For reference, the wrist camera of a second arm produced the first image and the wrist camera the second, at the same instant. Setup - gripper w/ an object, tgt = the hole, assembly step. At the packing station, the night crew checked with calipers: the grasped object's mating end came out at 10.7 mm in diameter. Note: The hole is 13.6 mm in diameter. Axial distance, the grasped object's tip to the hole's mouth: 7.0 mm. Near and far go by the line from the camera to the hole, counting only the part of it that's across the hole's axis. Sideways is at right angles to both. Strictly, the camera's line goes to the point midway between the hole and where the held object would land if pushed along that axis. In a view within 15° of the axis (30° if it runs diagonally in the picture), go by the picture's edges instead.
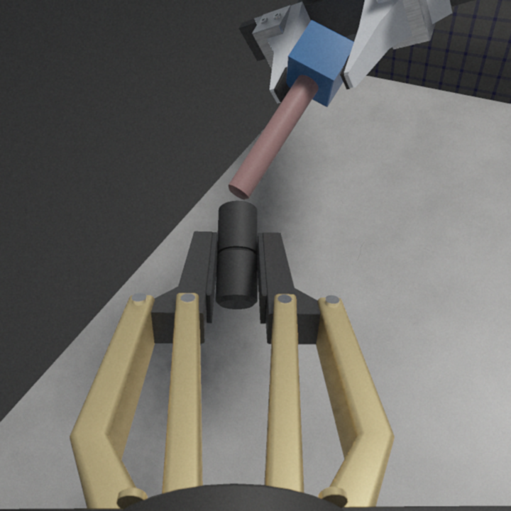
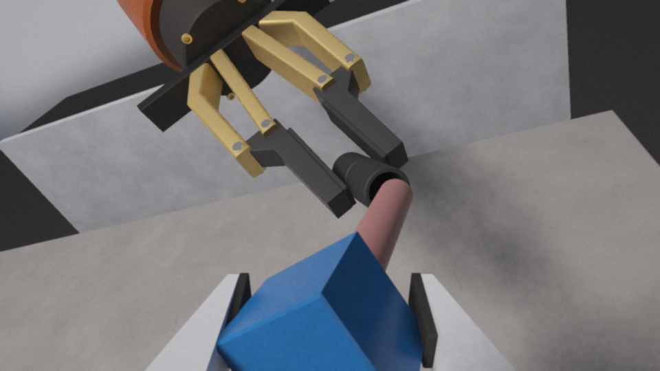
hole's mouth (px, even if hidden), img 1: (237, 209)
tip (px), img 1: (236, 194)
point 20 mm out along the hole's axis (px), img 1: (238, 169)
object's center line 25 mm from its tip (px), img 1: (267, 147)
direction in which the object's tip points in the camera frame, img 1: [-0.52, 0.84, -0.14]
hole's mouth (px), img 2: (388, 191)
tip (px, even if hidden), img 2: (396, 193)
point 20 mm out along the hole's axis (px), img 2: (414, 206)
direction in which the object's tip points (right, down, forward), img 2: [0.31, -0.33, 0.89]
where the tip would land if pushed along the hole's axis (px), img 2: (388, 189)
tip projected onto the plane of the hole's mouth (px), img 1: (236, 208)
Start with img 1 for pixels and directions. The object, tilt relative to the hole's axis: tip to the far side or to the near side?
far side
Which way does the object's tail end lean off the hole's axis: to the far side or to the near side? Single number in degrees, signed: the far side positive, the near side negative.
-14.6
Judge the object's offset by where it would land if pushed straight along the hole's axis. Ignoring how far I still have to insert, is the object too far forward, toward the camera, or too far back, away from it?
It's too far forward.
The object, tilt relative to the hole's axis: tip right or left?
left
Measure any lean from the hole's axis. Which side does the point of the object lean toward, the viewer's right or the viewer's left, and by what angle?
The viewer's left, 31.0°
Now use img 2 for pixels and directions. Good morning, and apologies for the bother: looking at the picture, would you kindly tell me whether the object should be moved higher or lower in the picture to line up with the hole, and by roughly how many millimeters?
Lower, by 1 mm
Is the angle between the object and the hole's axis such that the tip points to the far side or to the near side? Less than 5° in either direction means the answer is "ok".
far side
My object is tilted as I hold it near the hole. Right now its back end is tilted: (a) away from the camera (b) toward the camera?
b
